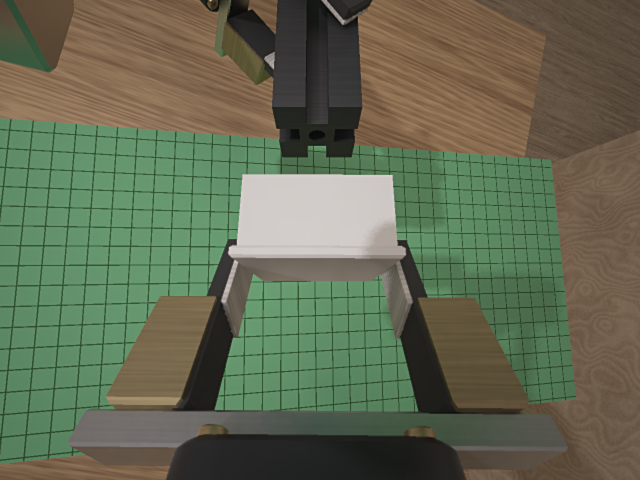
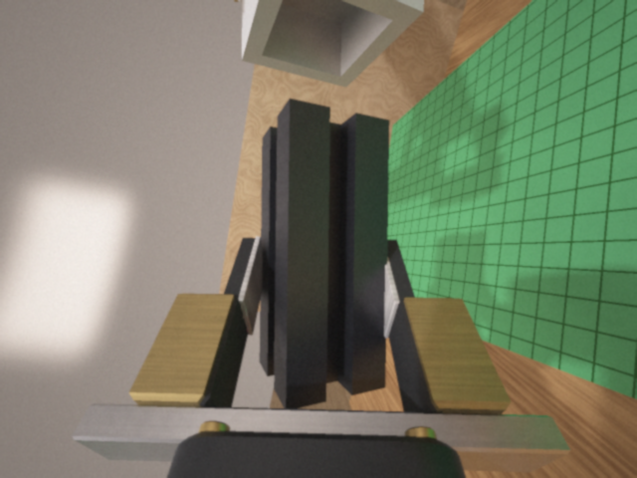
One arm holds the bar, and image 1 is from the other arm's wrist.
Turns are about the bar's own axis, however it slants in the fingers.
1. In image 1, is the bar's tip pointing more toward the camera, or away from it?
Toward
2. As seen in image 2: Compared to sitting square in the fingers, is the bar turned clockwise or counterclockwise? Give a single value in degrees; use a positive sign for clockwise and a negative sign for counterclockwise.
24
